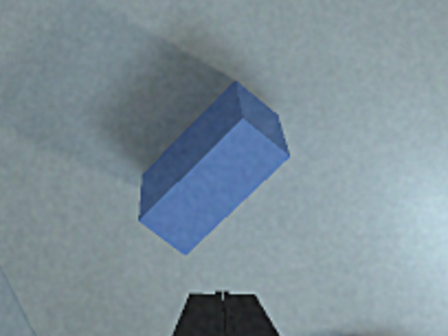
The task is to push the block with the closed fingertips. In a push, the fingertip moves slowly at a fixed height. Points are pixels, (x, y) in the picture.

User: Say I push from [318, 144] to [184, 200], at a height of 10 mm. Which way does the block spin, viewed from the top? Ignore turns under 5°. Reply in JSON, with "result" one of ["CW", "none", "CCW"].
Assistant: {"result": "CW"}
